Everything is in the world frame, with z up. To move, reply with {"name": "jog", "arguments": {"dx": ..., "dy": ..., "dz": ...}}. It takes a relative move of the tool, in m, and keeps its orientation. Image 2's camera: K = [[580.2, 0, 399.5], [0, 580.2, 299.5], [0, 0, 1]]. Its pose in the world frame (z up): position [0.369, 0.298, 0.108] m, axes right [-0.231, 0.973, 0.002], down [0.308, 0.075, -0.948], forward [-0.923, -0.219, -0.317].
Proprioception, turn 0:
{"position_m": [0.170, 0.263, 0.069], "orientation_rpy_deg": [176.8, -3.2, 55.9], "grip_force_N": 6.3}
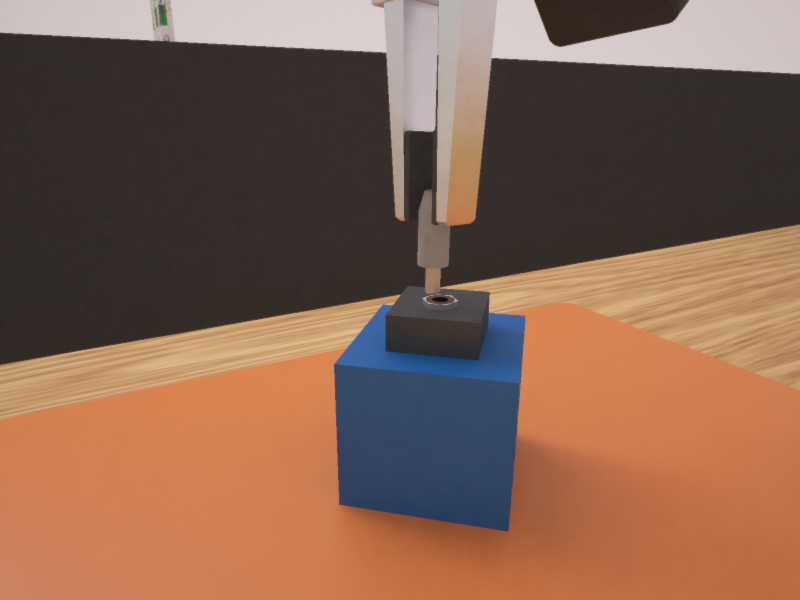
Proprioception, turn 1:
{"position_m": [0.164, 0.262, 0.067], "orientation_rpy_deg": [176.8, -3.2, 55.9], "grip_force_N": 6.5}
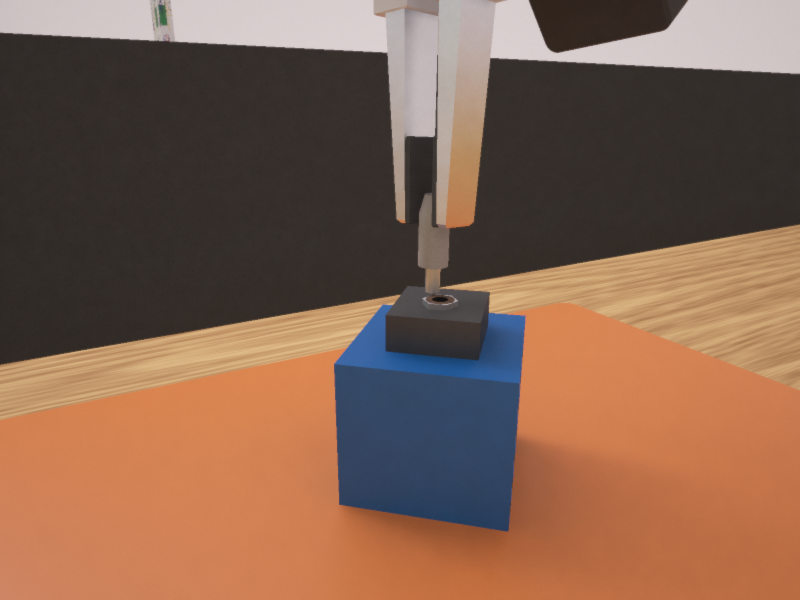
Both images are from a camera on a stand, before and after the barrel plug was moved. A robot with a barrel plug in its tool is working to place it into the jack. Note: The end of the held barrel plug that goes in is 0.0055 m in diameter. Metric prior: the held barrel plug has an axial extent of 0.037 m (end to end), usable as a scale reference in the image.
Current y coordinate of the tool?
0.262 m
